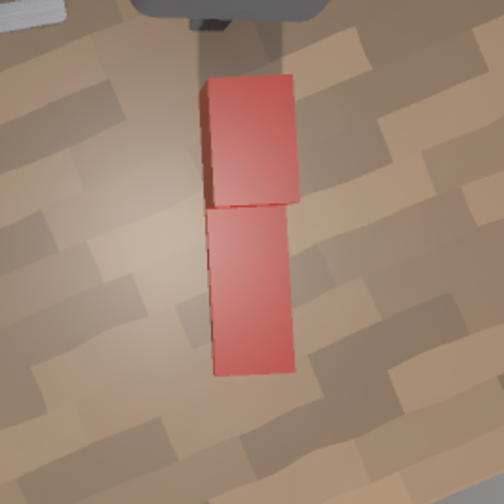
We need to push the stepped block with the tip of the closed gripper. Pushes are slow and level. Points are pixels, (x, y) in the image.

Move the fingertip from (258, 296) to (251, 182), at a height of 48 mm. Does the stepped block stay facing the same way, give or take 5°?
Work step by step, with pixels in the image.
In the image, it goes mostly up.
The center of mass is at (247, 179). Projected to the push's height, it's at (251, 177).
The push's line passes through the center of mass.
Pushing up, through the center of mass, slides it with almost no turn.
Answer: Yes.
